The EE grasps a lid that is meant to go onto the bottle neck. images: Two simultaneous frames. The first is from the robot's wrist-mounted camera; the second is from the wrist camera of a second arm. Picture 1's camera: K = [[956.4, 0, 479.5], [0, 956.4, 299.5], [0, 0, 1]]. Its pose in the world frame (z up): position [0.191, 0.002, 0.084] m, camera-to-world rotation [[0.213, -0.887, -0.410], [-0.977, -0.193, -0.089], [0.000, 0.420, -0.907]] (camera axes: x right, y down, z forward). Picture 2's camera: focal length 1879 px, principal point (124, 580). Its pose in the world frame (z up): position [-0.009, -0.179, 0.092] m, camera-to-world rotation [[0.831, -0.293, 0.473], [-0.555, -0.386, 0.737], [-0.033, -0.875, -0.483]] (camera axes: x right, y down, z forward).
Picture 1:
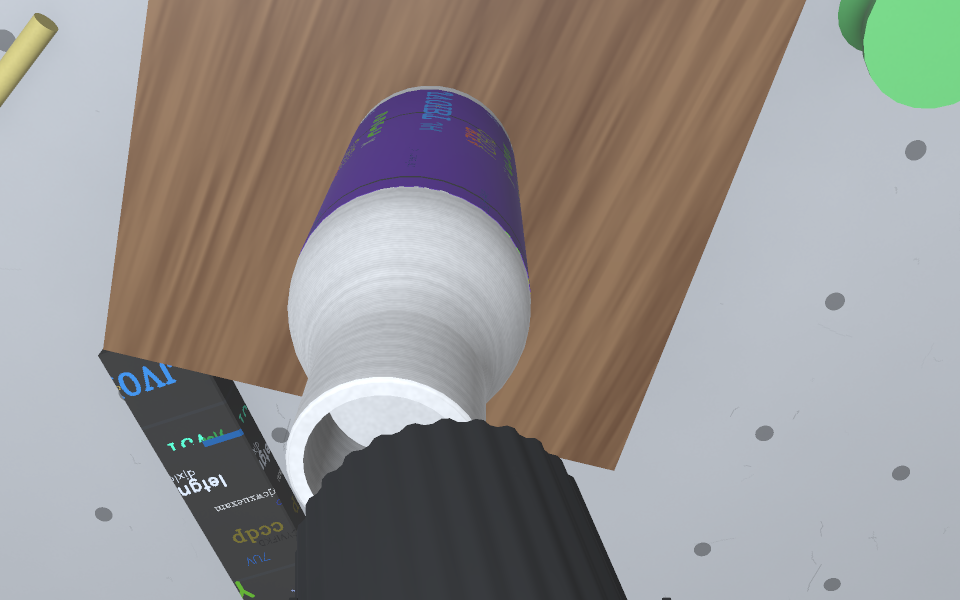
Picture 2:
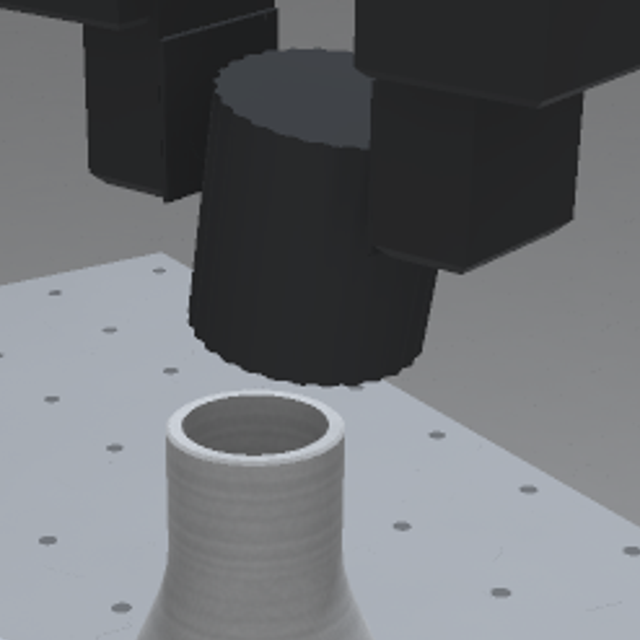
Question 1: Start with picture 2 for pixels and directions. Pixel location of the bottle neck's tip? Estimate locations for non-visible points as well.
(255, 424)
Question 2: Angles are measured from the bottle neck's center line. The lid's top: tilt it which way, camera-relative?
Away from the camera.
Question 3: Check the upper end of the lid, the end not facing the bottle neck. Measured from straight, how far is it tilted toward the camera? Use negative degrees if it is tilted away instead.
7°
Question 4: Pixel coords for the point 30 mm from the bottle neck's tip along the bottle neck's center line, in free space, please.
(255, 199)
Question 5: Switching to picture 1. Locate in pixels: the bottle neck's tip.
(385, 466)
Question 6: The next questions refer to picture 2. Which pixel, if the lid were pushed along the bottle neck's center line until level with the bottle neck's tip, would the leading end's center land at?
(304, 435)
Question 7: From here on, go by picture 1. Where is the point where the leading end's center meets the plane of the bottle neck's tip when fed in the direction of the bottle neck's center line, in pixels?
(447, 458)
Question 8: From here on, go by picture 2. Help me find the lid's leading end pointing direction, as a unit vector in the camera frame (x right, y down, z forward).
[-0.08, 0.80, 0.59]
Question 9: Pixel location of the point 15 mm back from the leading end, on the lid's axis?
(322, 215)
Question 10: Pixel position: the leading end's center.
(305, 326)
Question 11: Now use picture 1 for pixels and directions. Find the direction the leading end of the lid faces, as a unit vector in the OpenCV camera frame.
[-0.17, -0.43, 0.89]
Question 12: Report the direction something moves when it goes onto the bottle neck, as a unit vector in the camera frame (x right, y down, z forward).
[0.00, -0.42, 0.91]
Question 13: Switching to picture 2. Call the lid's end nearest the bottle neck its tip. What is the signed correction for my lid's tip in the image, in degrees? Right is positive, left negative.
7°
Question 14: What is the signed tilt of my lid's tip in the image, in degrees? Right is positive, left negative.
-7°
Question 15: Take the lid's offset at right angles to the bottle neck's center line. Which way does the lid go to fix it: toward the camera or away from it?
Away from the camera, 3.7 mm.
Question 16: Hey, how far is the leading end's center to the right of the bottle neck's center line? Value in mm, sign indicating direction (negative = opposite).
+6.3
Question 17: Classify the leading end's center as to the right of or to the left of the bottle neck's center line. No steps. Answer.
right
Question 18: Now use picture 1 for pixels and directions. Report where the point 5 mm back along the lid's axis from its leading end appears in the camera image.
(450, 575)
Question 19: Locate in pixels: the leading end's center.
(443, 542)
